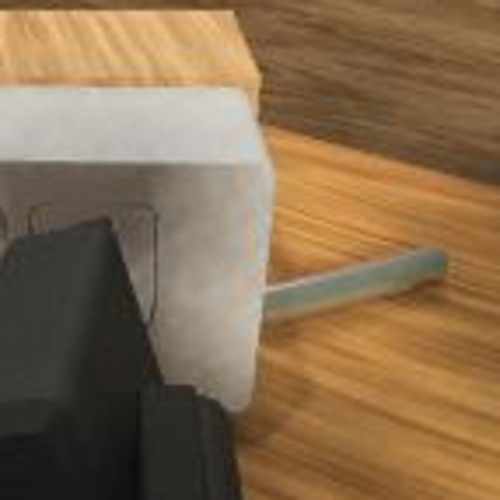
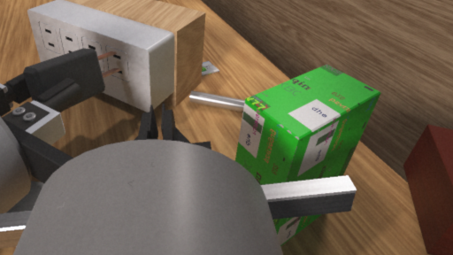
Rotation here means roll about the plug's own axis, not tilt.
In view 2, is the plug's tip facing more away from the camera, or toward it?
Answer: Away

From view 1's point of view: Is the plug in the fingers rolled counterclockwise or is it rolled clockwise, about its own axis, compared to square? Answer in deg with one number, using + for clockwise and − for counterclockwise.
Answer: -16

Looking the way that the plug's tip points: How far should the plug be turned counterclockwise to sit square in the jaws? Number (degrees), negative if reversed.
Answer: -16
